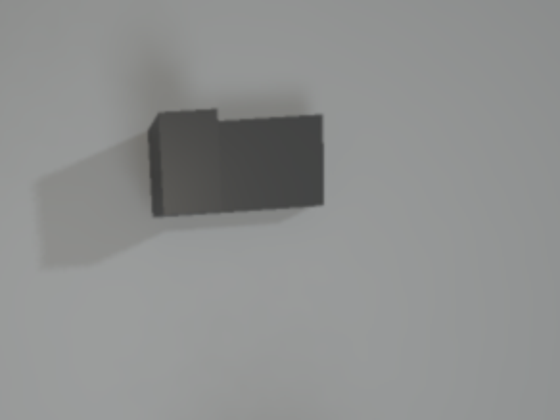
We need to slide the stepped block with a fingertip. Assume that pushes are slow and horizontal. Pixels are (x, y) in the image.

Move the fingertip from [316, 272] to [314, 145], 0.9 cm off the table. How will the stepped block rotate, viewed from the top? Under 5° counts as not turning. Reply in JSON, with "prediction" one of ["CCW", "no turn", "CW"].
{"prediction": "CCW"}
